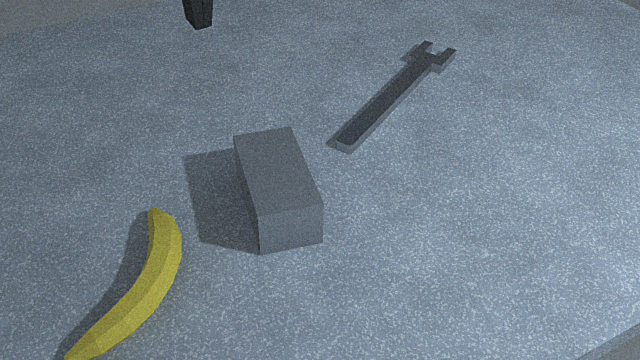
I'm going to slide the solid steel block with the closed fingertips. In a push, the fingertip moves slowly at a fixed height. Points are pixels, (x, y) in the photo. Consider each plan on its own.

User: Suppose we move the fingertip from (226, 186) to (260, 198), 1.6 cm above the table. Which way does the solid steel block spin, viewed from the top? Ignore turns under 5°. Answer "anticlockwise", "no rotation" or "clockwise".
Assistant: anticlockwise

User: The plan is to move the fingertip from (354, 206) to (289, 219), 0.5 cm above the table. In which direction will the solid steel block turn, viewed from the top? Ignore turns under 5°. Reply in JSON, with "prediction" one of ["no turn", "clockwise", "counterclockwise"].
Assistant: {"prediction": "clockwise"}

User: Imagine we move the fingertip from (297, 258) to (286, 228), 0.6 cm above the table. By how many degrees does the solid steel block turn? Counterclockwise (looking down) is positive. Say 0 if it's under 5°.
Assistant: 0

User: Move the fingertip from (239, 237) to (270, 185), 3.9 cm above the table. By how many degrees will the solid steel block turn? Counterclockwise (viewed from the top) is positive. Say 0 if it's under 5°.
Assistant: 19

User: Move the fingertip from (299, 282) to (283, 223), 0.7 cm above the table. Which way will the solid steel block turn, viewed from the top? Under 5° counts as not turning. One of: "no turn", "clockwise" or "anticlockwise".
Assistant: no turn
